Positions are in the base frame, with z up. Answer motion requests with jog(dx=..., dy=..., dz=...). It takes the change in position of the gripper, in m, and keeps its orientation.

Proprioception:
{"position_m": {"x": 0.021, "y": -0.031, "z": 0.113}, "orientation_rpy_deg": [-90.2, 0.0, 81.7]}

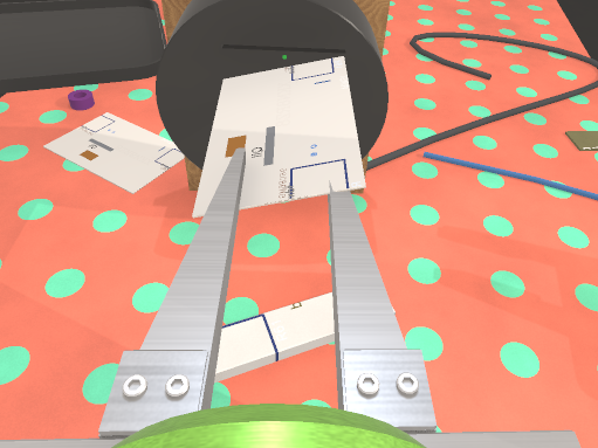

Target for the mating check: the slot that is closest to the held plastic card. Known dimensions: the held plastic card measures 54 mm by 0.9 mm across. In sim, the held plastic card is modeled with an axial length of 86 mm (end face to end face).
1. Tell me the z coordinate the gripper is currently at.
0.113
